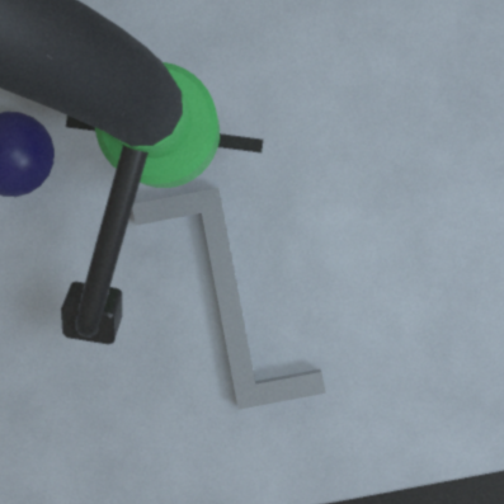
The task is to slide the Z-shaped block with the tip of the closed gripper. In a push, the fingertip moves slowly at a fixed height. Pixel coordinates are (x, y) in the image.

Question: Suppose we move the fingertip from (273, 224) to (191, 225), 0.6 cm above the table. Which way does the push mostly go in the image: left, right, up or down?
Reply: left

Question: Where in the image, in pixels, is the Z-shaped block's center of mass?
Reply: (228, 297)

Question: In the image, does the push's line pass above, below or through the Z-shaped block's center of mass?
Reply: Above it

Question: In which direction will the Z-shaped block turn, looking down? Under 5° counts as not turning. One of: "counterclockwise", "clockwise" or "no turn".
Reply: counterclockwise
